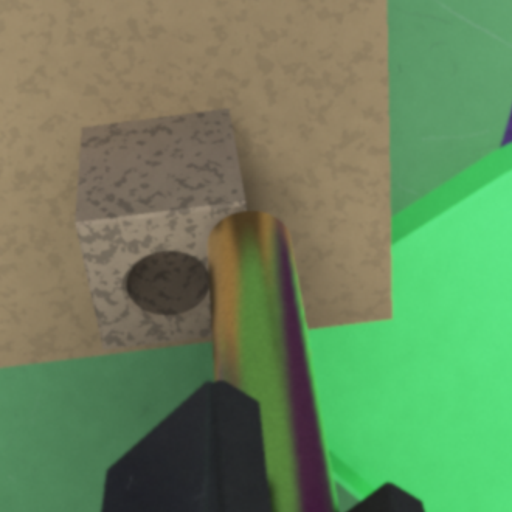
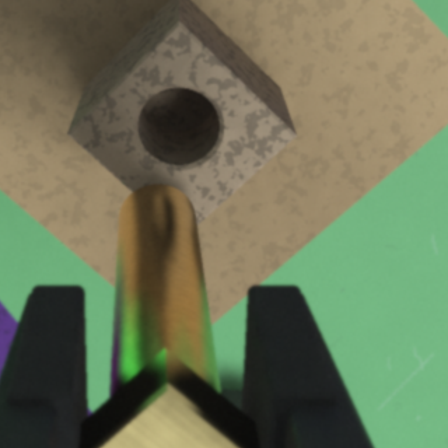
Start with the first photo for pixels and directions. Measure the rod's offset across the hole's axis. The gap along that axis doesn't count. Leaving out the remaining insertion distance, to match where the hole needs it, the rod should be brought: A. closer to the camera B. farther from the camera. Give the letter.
B
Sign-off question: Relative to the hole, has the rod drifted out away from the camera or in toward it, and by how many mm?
In toward the camera, 10.0 mm
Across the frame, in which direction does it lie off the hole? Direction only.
right
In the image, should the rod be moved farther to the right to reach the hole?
No
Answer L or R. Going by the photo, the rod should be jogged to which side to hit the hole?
L
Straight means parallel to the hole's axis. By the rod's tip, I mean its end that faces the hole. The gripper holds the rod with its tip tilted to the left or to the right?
The tip is tilted to the right.
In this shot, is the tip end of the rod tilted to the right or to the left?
It's tilted to the right.
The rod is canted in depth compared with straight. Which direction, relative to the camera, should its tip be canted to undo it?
Toward the camera
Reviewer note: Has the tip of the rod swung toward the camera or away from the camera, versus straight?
The tip has swung 2° away from the camera.
